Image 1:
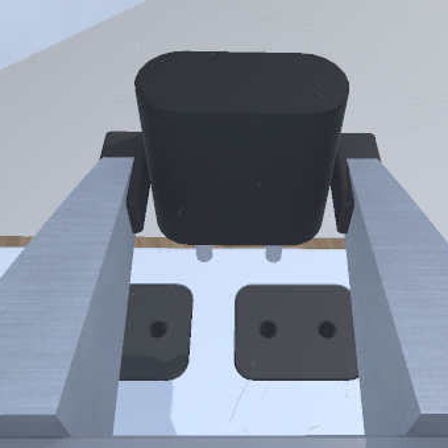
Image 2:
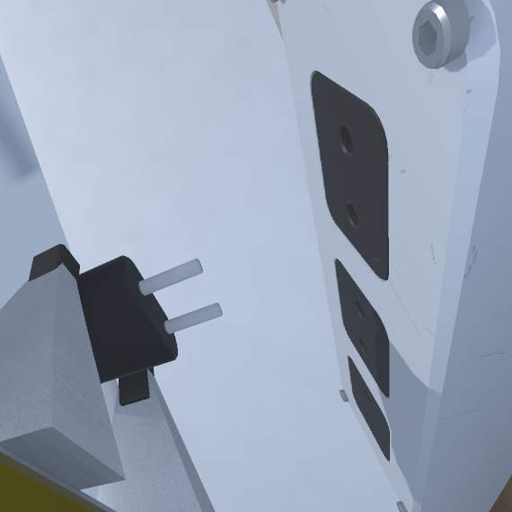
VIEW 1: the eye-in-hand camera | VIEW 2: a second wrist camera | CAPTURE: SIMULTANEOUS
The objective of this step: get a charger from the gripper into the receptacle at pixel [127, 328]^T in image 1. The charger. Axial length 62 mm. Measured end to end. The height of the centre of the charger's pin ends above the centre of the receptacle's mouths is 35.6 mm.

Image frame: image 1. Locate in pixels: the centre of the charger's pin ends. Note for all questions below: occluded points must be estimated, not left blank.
[239, 256]

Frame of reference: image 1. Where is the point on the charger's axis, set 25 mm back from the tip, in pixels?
[240, 199]

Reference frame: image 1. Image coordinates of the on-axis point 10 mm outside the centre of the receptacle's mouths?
[122, 313]

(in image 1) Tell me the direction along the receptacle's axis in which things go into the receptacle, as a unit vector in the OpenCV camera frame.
[-0.02, 0.69, 0.72]

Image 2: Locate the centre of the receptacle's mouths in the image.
[361, 329]

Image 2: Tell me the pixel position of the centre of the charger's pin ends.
[211, 288]

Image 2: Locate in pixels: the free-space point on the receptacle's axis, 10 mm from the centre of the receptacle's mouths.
[326, 339]

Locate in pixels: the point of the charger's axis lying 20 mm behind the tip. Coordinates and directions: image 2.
[148, 311]

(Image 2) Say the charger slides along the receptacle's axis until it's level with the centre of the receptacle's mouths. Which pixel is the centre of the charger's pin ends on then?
[347, 236]

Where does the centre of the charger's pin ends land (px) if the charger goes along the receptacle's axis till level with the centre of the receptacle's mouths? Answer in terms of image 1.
[238, 317]

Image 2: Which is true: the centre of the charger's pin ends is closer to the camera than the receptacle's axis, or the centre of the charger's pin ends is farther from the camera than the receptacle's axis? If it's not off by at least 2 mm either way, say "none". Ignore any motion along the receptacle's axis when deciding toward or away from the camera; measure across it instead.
closer

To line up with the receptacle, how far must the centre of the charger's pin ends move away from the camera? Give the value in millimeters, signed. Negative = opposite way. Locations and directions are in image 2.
+24.6

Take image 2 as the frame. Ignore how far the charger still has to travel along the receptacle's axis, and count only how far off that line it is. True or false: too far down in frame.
False

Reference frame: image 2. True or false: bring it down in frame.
True
